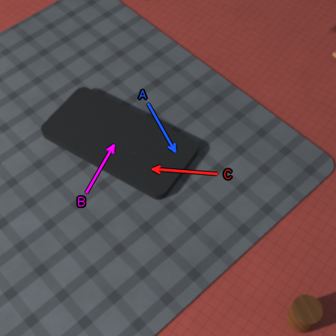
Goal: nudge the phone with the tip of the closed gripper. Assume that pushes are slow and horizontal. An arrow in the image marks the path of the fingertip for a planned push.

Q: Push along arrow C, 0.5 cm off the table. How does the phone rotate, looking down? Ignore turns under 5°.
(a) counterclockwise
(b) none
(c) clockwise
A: c
